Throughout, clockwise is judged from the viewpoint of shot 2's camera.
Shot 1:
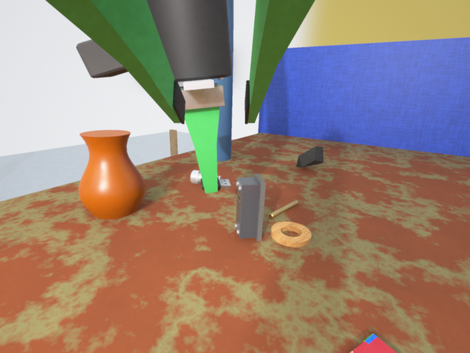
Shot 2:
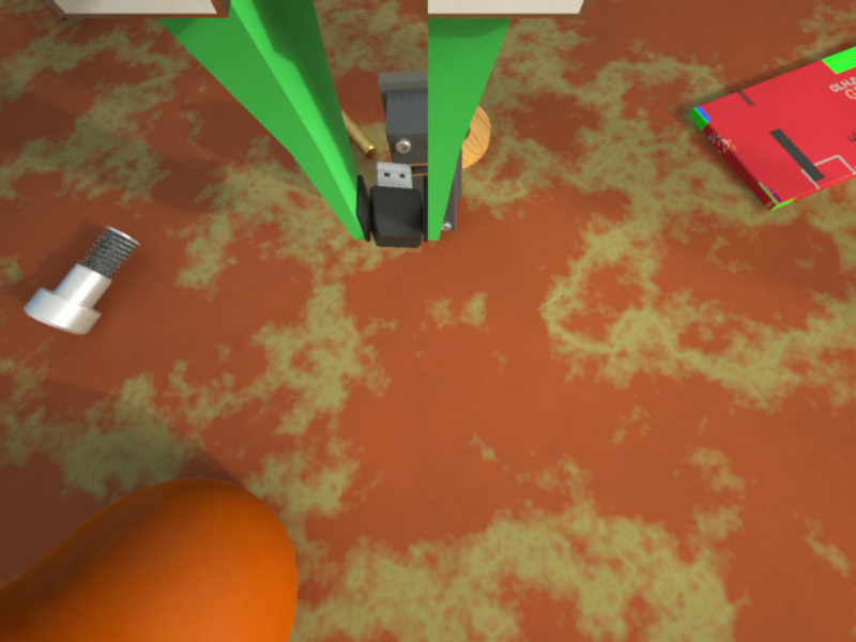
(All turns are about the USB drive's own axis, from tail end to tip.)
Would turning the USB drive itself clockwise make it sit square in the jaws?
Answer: No
